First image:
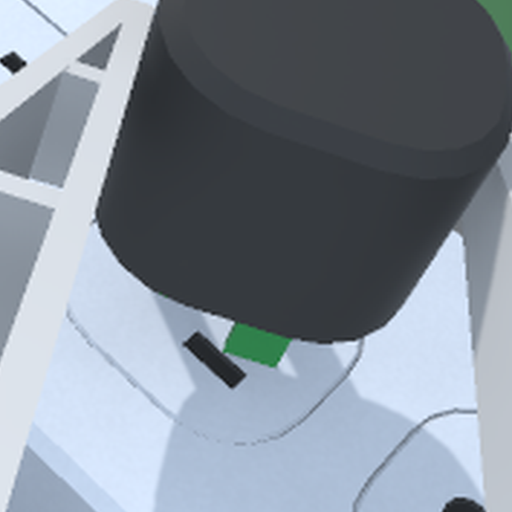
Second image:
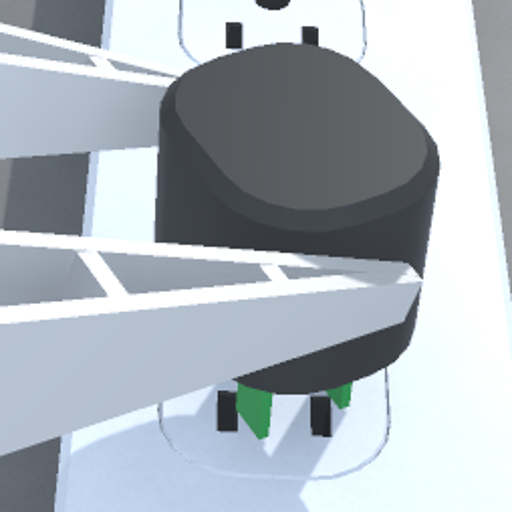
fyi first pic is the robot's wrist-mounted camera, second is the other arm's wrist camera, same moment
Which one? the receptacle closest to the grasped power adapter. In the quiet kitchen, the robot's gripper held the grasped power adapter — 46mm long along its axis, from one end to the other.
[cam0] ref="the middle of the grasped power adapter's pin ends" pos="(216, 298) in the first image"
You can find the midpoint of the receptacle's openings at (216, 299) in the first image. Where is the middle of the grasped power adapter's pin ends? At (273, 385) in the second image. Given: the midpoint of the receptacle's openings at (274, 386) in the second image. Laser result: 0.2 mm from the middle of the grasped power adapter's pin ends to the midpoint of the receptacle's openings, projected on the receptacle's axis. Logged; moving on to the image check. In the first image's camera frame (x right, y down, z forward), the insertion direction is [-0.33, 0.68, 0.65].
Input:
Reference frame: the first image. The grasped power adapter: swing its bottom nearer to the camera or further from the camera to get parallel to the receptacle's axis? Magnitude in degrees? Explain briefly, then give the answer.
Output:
If it were straight, the grasped power adapter would be seen about 38° from end-on
It's seen about 38° from end-on
Its top leans 38 - 38 = 0°
Answer: 0°
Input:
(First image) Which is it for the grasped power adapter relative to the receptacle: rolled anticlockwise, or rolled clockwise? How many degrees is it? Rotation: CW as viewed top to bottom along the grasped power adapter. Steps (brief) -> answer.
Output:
Across its bottom, its midline runs from (148, 277) to (282, 319)
Matched to the receptacle, that would run from (165, 252) to (268, 345)
So it's rolled about 30° anticlockwise
Answer: 30° anticlockwise
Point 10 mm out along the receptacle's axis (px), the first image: (241, 248)
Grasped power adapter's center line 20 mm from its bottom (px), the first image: (268, 192)
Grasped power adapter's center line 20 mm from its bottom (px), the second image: (284, 277)
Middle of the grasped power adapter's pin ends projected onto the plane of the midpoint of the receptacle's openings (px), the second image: (273, 386)
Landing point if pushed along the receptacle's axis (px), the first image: (215, 299)
